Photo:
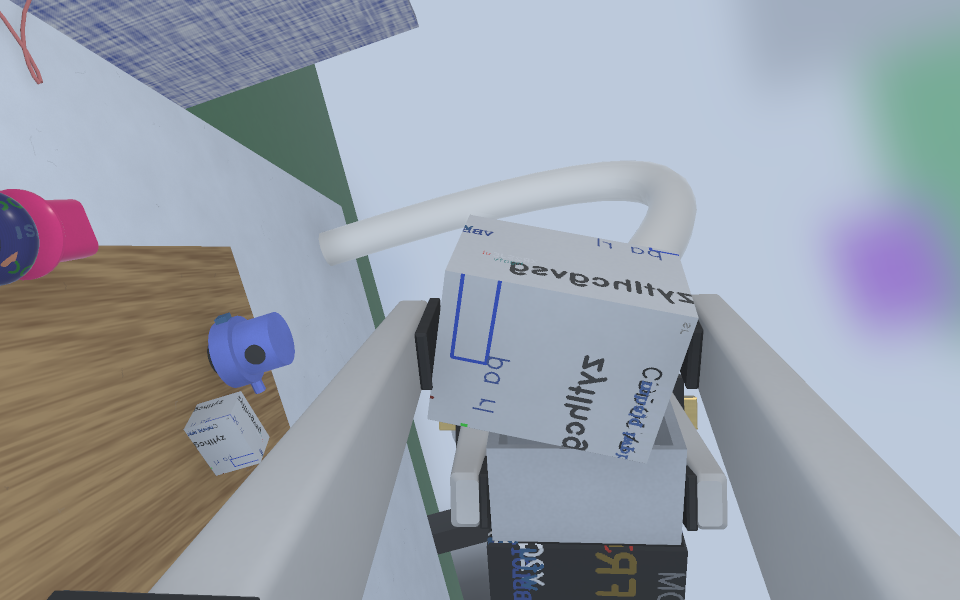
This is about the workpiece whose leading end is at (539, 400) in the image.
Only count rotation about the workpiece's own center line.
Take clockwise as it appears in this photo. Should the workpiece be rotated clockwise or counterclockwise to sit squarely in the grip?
Counterclockwise
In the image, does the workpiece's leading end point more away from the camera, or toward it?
Away
